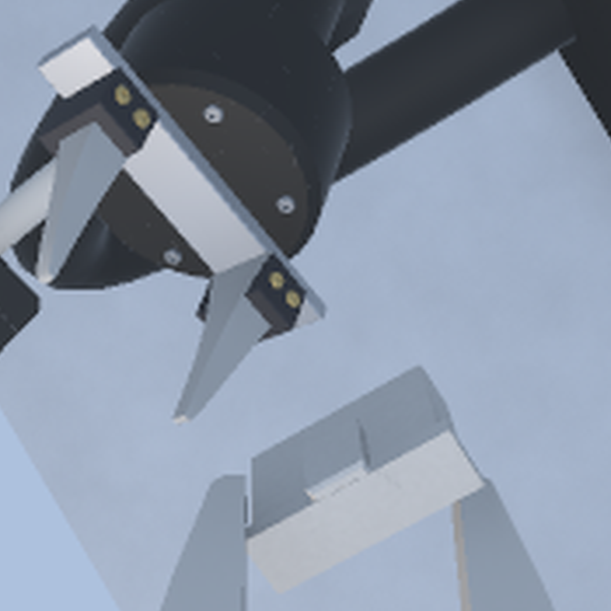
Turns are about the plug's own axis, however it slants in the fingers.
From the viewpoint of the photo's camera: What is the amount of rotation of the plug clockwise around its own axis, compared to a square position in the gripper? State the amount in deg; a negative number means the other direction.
-32
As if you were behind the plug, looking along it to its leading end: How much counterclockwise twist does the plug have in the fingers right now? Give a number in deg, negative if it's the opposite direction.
+32
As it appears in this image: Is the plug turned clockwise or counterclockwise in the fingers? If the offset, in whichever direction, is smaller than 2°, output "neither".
Counterclockwise
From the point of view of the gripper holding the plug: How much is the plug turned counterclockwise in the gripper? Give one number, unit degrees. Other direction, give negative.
+32
